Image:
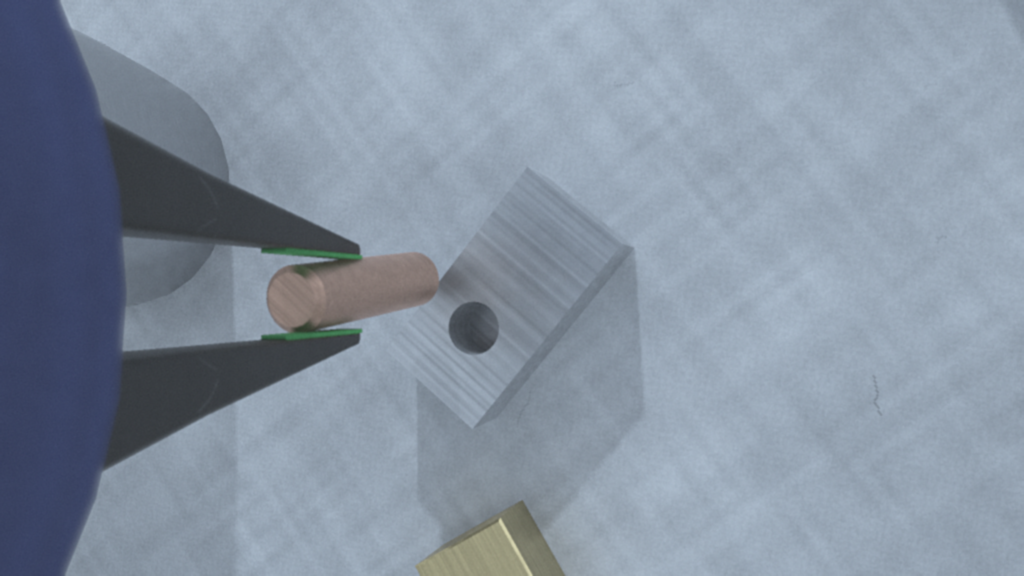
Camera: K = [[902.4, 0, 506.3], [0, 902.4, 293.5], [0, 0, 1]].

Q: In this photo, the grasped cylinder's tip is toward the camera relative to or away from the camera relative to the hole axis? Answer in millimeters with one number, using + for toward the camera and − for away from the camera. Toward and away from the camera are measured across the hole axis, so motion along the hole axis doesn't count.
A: -11
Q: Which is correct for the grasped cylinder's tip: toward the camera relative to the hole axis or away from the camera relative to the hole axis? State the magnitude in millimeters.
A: away, 11 mm
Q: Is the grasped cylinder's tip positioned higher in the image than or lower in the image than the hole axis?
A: higher
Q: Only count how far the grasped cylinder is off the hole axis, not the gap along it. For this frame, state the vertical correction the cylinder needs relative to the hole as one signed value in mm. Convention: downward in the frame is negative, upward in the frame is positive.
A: -13 mm
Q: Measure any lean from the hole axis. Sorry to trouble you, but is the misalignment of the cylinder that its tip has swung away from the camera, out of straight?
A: No
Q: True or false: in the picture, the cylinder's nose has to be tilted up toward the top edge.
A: False
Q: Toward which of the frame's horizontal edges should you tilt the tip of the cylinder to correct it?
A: Toward the bottom edge
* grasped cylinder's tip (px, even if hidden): (416, 278)
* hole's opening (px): (473, 328)
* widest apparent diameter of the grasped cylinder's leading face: 42 px
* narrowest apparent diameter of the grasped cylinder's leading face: 38 px
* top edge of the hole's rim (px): (472, 301)
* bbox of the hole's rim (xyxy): [448, 301, 498, 354]
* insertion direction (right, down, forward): [0.29, 0.00, 0.96]
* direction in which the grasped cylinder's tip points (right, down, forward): [0.34, -0.09, 0.94]
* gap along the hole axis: 10 mm
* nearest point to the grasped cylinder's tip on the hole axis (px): (459, 329)
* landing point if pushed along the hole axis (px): (432, 279)
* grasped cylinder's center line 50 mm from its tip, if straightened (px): (315, 274)
